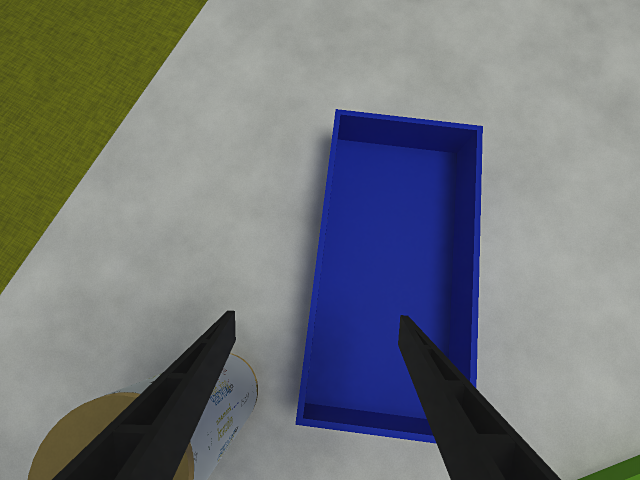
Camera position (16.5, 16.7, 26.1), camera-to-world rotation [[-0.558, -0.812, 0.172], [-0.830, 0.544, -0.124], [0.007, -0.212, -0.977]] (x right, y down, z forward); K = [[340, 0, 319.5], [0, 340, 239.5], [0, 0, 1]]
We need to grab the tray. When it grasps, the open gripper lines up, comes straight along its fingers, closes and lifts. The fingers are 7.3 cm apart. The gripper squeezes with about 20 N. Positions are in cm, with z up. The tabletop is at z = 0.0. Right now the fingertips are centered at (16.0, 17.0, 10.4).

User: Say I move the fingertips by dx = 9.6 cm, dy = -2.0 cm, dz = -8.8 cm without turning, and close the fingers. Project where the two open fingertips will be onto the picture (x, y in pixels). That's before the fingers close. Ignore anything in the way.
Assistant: (220, 196) and (316, 199)

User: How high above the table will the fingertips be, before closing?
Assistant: 1.6 cm

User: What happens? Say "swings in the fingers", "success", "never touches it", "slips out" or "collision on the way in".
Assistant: collision on the way in
